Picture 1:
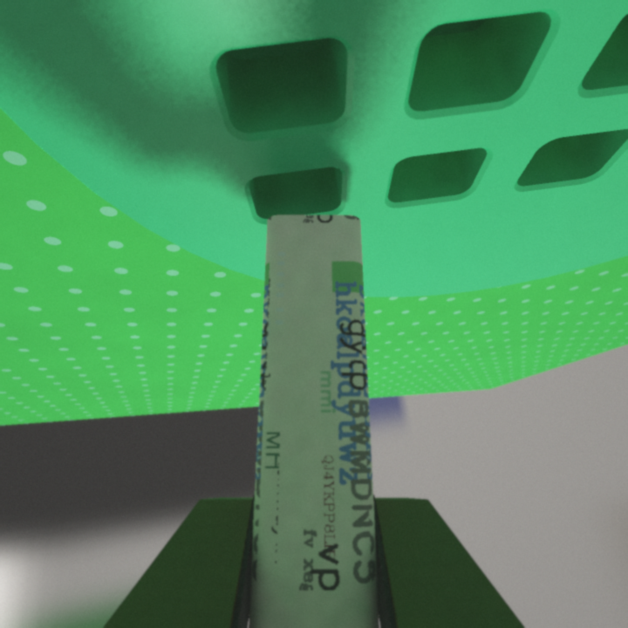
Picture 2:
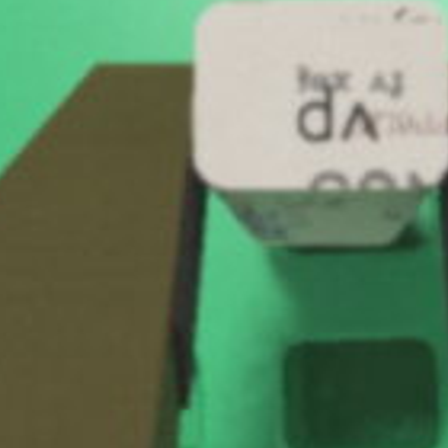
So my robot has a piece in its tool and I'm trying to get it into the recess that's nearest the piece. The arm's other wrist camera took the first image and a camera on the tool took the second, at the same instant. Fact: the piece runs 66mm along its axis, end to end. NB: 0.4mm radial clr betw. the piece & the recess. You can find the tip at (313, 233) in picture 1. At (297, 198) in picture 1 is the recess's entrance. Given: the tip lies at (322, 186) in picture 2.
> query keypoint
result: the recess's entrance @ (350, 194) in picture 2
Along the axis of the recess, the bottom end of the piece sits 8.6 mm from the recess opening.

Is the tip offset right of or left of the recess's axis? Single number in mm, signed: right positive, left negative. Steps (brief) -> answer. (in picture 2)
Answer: Tip at (322, 186), recess at (350, 194)
Gap along the axis ≈ 8.6 mm
Pushed straight in, it lands at (332, 191)
Its miss has a component of 18.6 px left
Scale that way ≈ 8.37 px/mm
Offset = 18.6 / 8.37 = 2.2 mm
Answer: -2.2

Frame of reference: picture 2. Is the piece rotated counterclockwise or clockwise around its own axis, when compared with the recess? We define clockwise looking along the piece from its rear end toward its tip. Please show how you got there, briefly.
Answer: Across its tip, its midline runs from (245, 187) to (400, 186)
Matched to the recess, that would run from (245, 189) to (400, 183)
So it's rolled about 2° clockwise
Answer: Clockwise

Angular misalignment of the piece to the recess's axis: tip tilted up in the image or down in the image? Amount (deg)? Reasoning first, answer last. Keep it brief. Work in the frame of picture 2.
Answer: Tip at (322, 186)
50 mm back along its center line: (322, 125)
If it were straight, that would be at (242, 149)
The difference has a component of 23.2 px up in the image
At about 12.52 px/mm, that's 23.2 / 12.52 = 1.9 mm
Its rear end leans asin(1.9 / 50) = 2° that way, so its tip points down in the image
Answer: Down, 2 degrees

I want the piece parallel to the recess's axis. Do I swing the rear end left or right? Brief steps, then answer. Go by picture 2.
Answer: Tip at (322, 186)
50 mm back along its center line: (322, 125)
If it were straight, that would be at (242, 149)
The difference has a component of 79.5 px right
At about 12.42 px/mm, that's 79.5 / 12.42 = 6.4 mm
Its rear end leans asin(6.4 / 50) = 7° that way, so its tip points left
Answer: Left

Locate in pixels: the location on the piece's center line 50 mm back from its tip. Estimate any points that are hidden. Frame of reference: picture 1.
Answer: (313, 514)

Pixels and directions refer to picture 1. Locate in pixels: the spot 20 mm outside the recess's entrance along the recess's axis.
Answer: (310, 285)

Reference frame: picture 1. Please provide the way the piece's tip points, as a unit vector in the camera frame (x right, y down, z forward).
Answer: [0.00, -0.94, 0.34]

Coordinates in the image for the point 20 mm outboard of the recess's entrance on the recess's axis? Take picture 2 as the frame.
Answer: (329, 183)

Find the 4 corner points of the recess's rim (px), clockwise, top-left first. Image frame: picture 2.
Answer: (271, 139), (425, 131), (431, 250), (276, 256)

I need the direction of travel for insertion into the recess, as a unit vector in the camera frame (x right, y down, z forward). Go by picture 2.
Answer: [0.15, 0.10, 0.98]

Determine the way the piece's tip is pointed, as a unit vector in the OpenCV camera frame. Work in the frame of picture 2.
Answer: [0.02, 0.14, 0.99]

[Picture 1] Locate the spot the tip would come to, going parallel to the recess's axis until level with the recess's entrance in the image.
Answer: (308, 198)

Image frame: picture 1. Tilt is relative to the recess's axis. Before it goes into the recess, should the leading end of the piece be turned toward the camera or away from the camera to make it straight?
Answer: away
